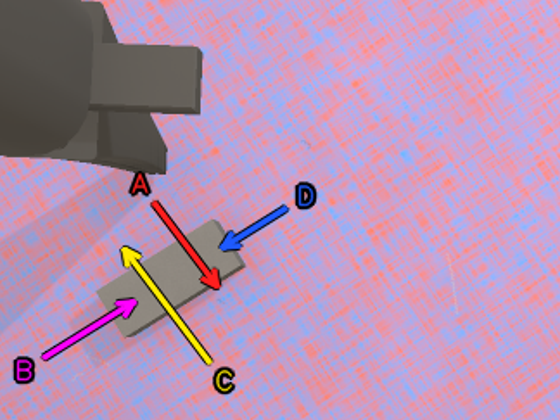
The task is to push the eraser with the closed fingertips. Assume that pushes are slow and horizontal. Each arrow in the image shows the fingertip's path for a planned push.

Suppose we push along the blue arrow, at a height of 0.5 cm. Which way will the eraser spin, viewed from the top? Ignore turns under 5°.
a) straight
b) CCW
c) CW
a
